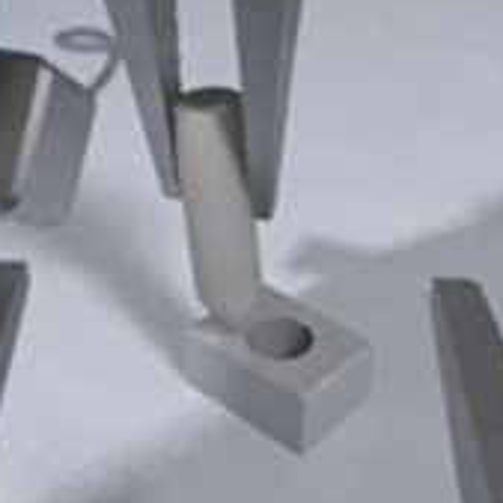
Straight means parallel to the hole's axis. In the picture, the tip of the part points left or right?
right
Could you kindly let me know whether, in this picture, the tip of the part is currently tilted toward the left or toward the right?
The tip is tilted toward the right.
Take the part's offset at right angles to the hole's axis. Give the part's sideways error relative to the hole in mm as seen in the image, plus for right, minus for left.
-16.4 mm
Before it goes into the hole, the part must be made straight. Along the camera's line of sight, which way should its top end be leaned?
Toward the camera
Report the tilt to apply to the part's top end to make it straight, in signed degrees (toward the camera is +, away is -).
+3°
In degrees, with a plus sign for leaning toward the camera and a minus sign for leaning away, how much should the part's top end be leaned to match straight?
+3°
